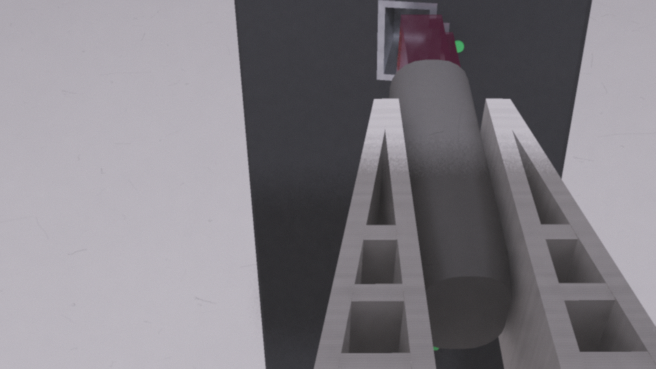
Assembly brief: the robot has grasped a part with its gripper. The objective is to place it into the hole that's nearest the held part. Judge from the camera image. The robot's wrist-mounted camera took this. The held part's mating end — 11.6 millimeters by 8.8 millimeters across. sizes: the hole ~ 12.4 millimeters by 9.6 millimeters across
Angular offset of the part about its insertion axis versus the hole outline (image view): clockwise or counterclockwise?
clockwise

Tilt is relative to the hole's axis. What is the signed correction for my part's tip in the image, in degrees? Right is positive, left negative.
12°

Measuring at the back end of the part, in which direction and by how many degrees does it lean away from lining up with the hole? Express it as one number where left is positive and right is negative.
-12°

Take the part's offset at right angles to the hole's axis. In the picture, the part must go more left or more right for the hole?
More left

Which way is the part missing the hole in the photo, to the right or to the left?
It's missing it to the right.

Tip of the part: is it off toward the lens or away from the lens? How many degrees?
Toward the lens, 6°

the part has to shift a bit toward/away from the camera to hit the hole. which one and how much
away, 0.9 mm

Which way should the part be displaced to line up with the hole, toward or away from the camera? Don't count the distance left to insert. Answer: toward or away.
away

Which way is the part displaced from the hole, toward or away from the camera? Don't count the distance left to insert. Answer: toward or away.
toward
